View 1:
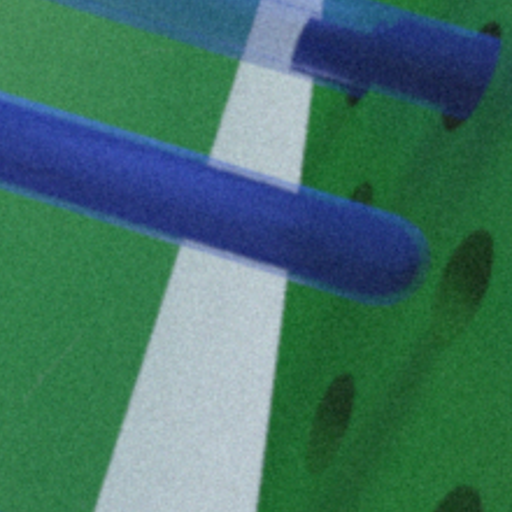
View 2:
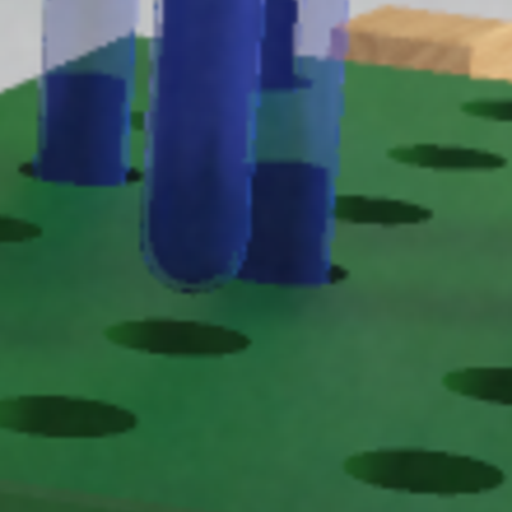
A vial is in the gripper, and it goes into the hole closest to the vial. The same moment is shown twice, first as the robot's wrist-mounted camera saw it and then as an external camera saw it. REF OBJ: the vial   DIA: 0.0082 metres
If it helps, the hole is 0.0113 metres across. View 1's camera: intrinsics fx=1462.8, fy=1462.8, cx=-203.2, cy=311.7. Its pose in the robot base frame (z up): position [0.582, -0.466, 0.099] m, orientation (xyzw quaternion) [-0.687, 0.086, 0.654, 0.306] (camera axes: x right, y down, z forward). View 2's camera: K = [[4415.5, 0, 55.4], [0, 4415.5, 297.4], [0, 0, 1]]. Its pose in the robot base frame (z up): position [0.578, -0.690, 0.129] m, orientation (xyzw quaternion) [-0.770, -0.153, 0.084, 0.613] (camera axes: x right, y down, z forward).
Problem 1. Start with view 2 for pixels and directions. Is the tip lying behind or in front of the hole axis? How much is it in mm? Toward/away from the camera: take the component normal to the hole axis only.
0.6 mm in front
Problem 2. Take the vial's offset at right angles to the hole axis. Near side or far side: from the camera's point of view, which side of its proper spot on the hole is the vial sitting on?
Near side
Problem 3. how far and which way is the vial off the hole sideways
0.8 mm right
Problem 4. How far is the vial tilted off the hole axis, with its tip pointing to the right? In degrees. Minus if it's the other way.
0
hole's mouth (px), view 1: [460, 288]
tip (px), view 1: [424, 273]
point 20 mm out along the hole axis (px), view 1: [245, 220]
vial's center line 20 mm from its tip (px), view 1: [208, 205]
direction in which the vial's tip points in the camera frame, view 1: [0.95, 0.31, -0.04]
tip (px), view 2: [190, 291]
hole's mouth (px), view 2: [177, 337]
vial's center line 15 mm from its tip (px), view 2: [203, 98]
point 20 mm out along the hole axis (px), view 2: [194, 80]
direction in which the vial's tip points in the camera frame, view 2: [-0.06, 0.97, 0.24]
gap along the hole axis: 3.8 mm
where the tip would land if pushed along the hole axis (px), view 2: [186, 340]
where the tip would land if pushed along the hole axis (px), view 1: [465, 286]
